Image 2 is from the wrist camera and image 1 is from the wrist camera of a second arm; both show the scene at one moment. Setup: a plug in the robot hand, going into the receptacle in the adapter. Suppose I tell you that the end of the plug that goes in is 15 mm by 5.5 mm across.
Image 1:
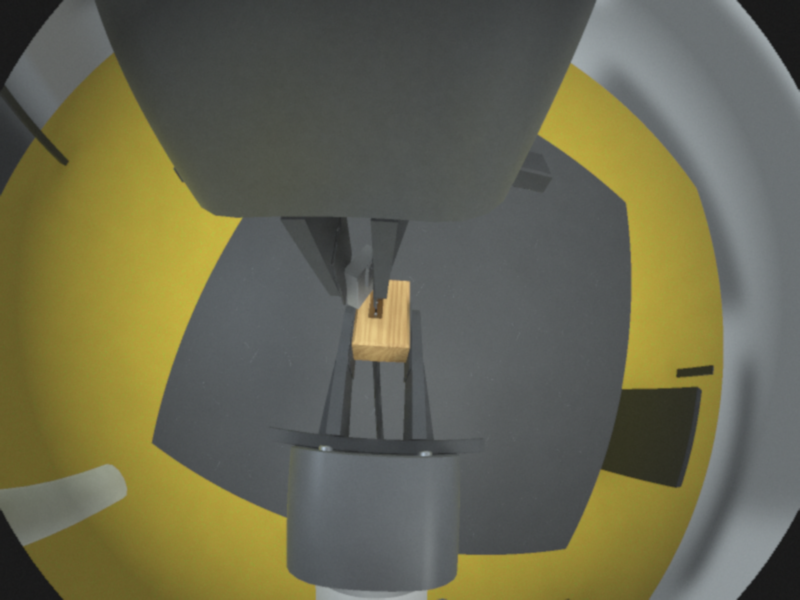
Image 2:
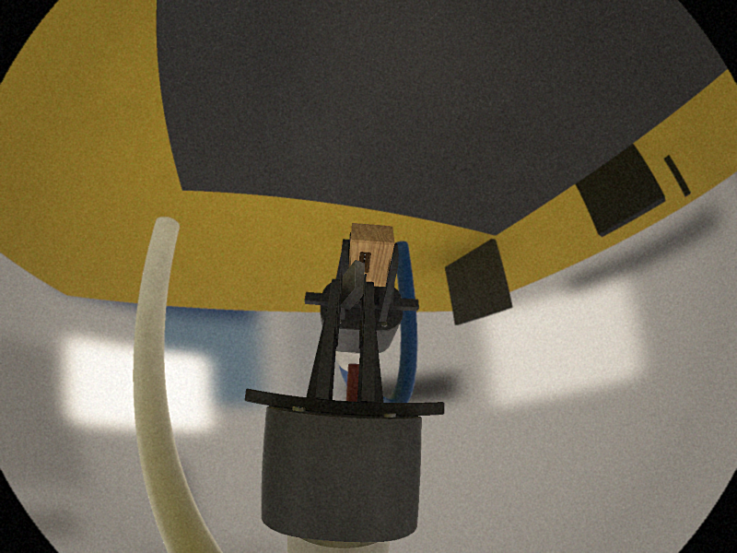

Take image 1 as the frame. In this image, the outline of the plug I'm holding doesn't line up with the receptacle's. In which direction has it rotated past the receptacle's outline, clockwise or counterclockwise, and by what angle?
Clockwise, 25.4°.

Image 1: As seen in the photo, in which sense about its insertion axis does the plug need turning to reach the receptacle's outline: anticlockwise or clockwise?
anticlockwise

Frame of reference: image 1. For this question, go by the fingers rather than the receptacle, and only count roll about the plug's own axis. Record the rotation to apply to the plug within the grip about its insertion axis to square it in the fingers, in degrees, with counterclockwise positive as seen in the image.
+25.4°

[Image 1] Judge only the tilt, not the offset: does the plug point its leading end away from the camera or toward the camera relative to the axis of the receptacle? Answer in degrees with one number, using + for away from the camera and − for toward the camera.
0.6
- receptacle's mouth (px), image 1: x=376, y=303
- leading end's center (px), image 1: x=362, y=294
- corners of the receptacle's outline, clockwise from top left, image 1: x=370, y=289, x=384, y=289, x=382, y=318, x=367, y=318
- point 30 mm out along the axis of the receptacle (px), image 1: x=378, y=253
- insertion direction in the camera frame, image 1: [-0.09, 0.60, 0.80]
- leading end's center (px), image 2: x=353, y=269
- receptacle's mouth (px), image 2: x=364, y=262
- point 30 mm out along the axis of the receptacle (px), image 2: x=363, y=306
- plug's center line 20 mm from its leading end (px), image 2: x=351, y=299
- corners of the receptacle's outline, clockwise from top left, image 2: x=359, y=251, x=371, y=252, x=368, y=272, x=357, y=272
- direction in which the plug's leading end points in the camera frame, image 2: [-0.01, -0.73, 0.68]
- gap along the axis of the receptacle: 6.1 mm
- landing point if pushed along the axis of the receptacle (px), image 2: x=353, y=262
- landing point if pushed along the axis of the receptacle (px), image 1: x=362, y=302
